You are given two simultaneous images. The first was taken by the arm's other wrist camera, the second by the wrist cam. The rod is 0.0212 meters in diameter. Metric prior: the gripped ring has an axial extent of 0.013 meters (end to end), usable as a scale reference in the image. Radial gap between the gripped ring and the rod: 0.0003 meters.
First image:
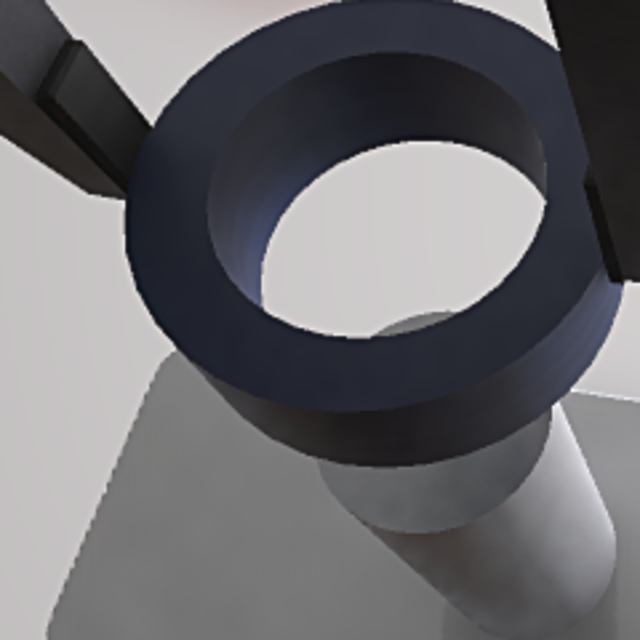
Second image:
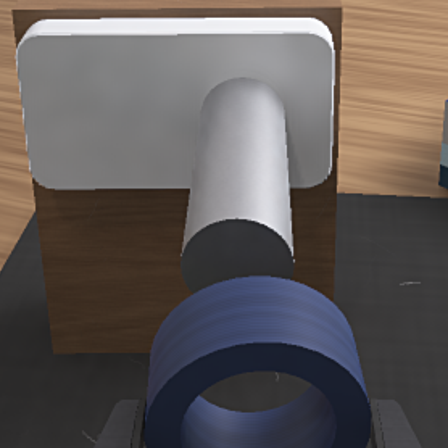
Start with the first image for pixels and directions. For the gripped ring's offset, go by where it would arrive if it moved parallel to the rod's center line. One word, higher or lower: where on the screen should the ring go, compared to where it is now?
lower
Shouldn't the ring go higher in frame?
No
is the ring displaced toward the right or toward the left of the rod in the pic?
toward the right
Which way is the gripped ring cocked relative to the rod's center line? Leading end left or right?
Left
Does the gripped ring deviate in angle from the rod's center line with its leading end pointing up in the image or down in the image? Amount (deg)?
0 degrees
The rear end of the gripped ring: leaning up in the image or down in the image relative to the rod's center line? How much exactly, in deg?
0 degrees
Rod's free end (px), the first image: (434, 417)
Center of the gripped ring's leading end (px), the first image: (414, 265)
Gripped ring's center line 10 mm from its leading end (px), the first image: (390, 206)
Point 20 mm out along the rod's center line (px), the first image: (377, 337)
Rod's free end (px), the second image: (237, 266)
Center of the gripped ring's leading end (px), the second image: (253, 358)
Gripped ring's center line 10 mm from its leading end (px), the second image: (257, 413)
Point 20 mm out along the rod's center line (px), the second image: (234, 349)
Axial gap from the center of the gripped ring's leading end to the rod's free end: 26.0 mm
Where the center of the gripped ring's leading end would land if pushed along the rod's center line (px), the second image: (254, 248)
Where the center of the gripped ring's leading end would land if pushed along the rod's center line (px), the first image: (481, 381)
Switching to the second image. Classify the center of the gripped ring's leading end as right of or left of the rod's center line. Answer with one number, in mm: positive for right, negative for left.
3.0
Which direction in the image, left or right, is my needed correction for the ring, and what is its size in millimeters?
Left, 3.0 mm
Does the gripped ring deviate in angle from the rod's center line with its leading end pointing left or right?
Left
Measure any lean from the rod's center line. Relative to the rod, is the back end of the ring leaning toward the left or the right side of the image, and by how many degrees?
Toward the right side, 4 degrees
